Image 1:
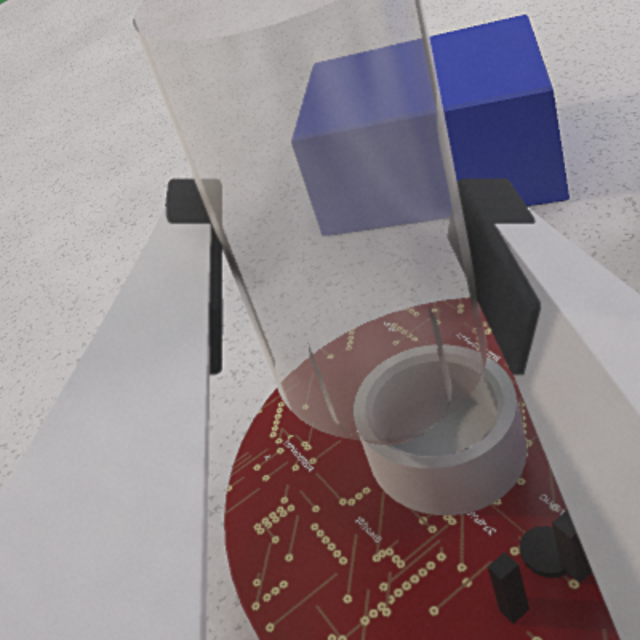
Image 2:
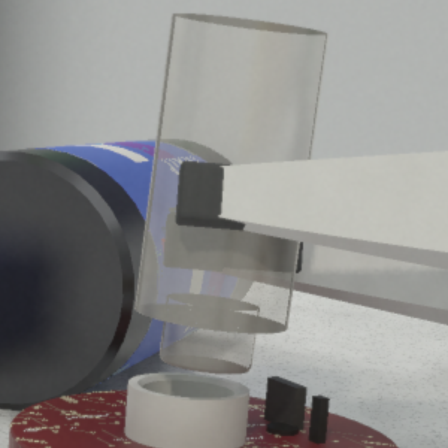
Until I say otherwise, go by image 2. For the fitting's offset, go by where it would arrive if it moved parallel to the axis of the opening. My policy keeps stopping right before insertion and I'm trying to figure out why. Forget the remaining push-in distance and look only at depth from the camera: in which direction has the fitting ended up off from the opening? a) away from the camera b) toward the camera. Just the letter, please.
b
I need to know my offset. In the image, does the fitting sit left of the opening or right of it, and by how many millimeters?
Right of it, 2.6 mm
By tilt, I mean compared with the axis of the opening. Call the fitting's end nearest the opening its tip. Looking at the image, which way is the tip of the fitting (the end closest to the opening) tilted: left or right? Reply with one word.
left
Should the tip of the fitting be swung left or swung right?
It should be swung right.
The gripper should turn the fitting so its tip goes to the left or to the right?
So the tip goes to the right.
